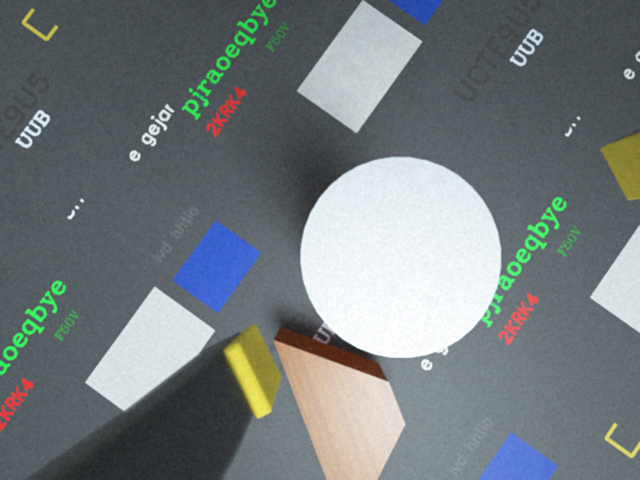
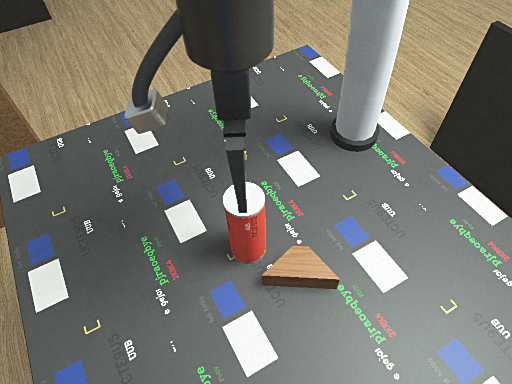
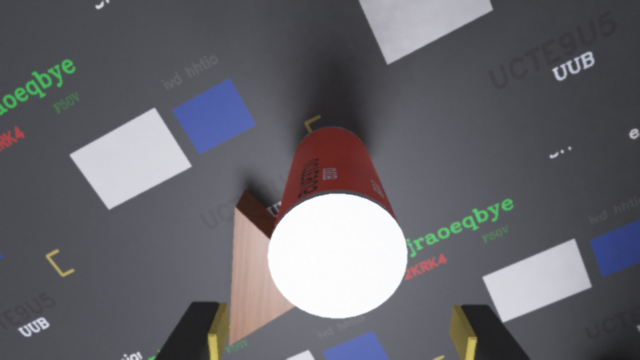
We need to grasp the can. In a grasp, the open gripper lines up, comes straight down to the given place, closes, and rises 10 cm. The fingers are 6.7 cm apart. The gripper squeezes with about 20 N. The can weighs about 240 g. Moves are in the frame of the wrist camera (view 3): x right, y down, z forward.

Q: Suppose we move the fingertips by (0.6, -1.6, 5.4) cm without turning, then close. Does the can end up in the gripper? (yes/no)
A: yes

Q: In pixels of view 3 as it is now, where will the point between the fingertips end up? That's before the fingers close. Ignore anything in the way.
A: (346, 238)

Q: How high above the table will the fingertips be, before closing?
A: 11.3 cm
